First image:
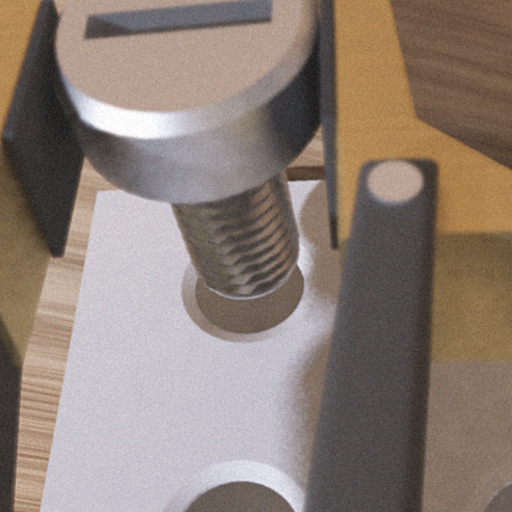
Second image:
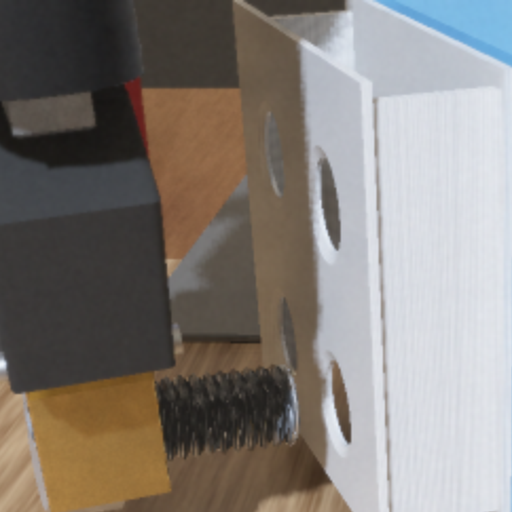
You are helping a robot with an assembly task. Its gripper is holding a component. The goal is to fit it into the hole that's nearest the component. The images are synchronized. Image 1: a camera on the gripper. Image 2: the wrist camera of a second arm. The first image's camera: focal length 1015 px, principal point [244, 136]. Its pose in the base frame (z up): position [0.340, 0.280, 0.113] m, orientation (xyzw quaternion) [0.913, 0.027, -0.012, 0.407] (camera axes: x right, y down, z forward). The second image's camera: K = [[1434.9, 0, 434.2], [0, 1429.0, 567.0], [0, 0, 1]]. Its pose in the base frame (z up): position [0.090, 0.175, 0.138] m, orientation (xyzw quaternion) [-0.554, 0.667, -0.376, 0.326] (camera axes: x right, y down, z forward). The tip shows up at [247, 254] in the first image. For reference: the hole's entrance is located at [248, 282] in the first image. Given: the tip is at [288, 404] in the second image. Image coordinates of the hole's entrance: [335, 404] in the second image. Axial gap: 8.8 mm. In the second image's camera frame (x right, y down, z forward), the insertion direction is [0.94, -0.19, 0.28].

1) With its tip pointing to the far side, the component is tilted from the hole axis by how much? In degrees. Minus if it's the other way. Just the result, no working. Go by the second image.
+3
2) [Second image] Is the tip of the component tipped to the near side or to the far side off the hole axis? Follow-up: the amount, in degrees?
3 degrees to the far side
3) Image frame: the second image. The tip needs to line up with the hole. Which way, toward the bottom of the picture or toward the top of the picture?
down
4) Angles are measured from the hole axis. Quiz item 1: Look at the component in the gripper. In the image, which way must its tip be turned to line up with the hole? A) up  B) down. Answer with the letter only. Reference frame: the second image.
A
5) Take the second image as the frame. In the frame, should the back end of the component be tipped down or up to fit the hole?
down
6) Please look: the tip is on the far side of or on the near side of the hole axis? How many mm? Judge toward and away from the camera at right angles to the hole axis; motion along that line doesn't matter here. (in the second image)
0.4 mm to the far side
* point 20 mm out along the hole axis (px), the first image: [230, 200]
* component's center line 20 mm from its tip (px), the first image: [222, 170]
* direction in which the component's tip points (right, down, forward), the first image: [0.16, 0.63, 0.76]
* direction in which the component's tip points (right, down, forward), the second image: [0.93, -0.16, 0.33]
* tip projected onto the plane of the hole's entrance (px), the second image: [333, 397]
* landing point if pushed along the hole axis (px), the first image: [254, 288]
